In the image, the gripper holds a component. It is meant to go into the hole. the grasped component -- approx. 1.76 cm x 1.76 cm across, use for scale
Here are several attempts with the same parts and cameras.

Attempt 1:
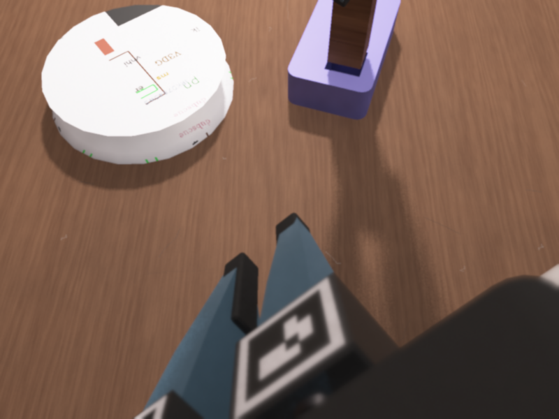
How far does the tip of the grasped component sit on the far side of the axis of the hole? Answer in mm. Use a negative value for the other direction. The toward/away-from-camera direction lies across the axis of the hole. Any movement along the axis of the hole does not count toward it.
-0.2
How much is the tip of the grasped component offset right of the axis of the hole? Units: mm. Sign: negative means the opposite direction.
+0.4
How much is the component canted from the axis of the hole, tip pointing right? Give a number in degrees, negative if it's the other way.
0
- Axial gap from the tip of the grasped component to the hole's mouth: 4.7 mm

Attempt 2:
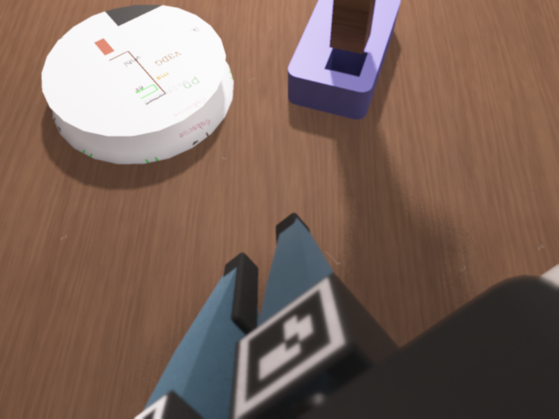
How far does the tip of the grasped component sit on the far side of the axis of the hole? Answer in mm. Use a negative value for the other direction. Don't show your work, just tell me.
+6.3
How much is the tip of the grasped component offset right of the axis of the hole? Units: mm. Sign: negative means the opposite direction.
+0.6
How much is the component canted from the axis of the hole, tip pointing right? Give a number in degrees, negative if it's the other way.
+1
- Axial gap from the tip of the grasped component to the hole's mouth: 7.5 mm

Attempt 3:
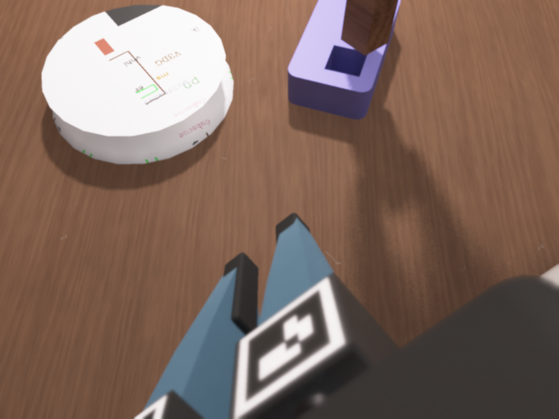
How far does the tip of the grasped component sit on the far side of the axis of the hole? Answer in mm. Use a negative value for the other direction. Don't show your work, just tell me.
+8.5
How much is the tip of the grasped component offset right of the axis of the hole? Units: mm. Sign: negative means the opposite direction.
+7.7
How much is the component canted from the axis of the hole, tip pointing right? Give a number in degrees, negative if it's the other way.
-1
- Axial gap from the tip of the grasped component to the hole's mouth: 6.6 mm

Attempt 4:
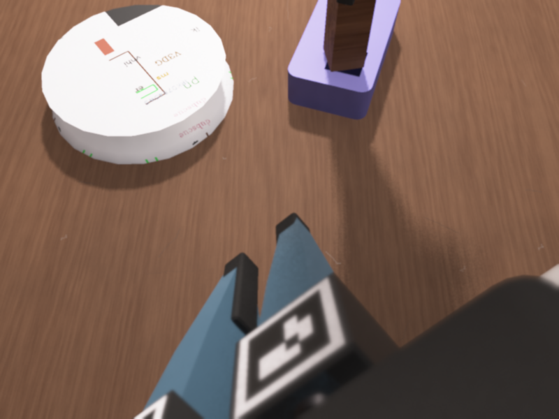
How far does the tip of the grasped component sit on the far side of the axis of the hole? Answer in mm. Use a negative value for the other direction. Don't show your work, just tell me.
+0.2
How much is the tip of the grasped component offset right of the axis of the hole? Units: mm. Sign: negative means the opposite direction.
-1.8
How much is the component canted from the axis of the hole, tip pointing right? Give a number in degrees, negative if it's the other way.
0
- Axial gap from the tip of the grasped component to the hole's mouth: 1.4 mm

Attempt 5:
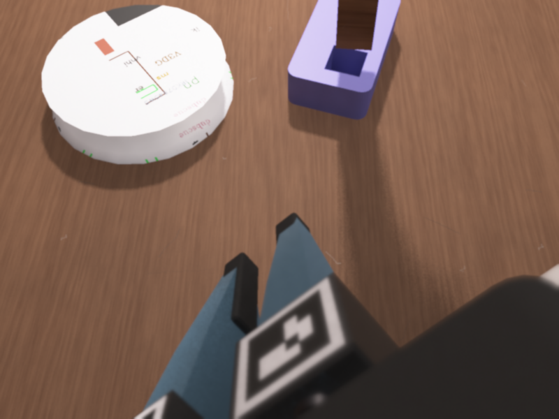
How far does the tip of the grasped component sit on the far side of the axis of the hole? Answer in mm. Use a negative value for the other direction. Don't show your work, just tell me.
-0.5
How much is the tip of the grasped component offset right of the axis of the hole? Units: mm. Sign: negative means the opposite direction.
+2.5
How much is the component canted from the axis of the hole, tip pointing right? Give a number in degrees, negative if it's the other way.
+2
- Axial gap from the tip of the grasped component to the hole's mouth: 16.6 mm

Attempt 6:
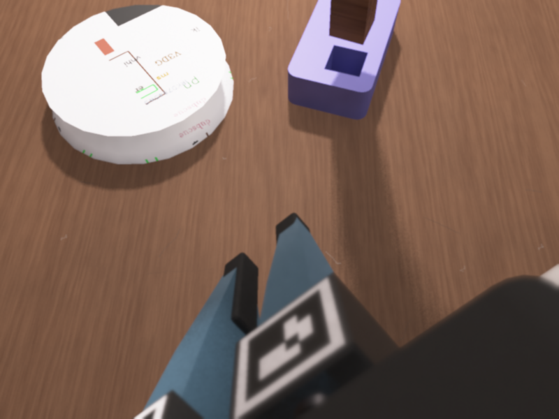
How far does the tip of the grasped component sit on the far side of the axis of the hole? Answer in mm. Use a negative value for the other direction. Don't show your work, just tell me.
+2.1
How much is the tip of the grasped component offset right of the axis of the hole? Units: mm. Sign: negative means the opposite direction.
+0.5
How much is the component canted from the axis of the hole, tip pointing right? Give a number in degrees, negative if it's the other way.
+2
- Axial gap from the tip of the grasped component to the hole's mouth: 19.3 mm

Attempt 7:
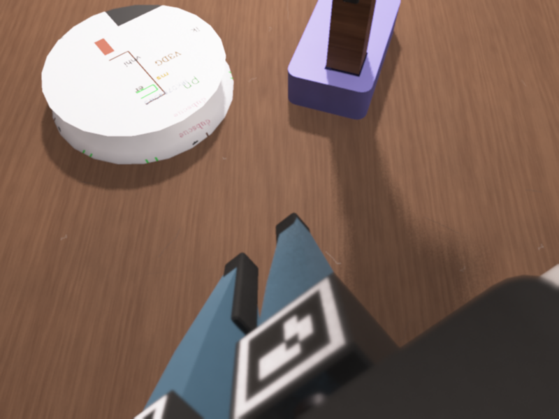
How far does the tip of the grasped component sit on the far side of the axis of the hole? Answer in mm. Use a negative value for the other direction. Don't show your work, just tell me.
0.0
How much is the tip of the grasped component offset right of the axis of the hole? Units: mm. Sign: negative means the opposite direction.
0.0
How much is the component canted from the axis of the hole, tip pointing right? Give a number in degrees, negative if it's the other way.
0
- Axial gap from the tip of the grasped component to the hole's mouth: 1.0 mm

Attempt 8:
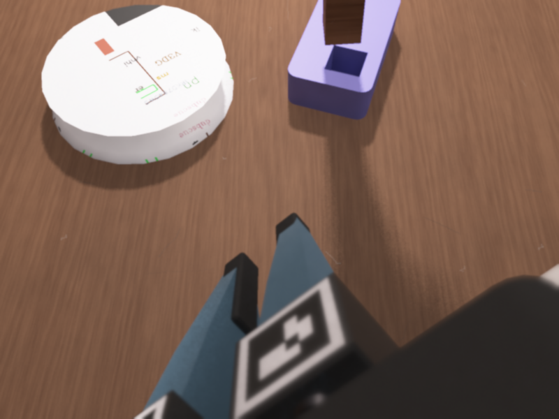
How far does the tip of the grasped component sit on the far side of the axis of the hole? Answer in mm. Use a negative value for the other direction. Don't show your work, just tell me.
+0.6
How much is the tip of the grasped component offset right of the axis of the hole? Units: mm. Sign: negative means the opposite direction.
-4.4
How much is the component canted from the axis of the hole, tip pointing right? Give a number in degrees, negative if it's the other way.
+3
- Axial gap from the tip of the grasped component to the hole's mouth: 17.3 mm
